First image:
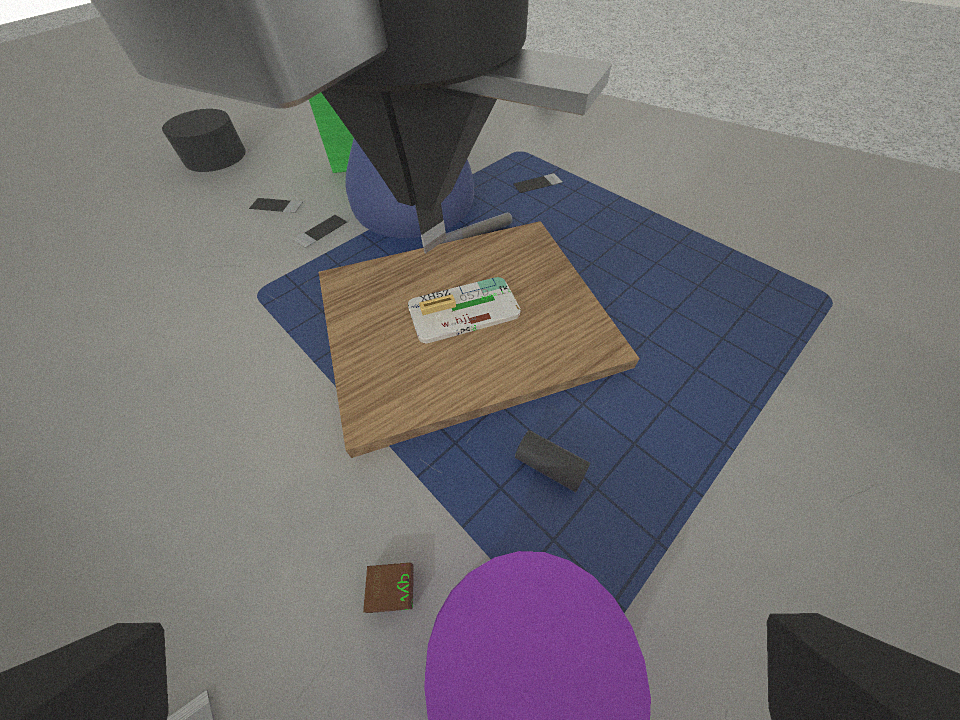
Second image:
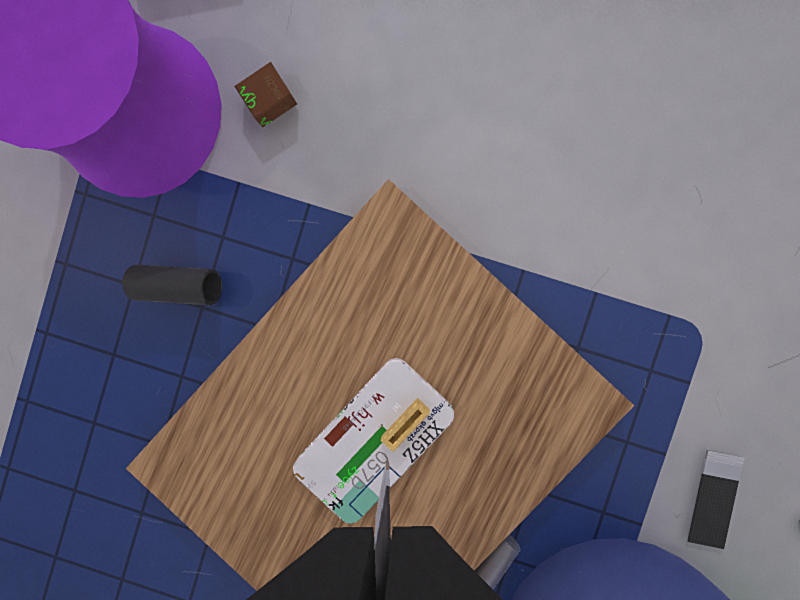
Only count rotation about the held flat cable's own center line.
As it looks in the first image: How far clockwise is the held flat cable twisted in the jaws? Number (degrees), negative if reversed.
12
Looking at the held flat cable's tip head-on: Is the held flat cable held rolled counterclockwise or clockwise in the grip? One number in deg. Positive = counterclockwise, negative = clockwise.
12
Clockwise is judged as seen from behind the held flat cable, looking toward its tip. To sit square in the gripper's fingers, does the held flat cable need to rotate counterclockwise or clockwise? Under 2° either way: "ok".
Counterclockwise
